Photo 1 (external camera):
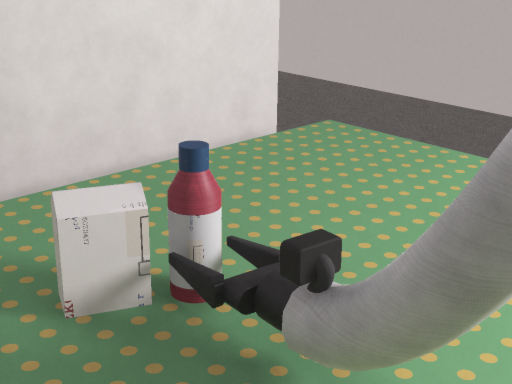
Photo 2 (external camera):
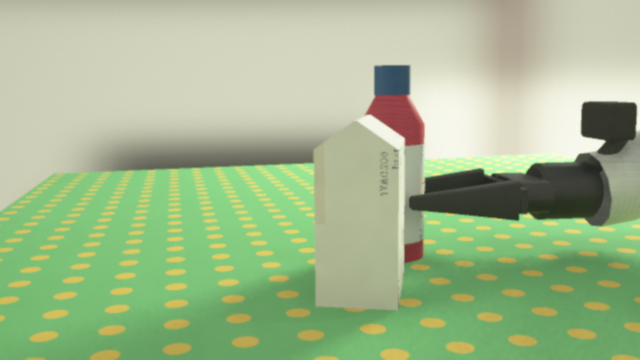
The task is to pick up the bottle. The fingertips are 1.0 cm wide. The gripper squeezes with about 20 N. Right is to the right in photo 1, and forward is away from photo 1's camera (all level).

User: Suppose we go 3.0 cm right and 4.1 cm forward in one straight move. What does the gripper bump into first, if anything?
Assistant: The bottle
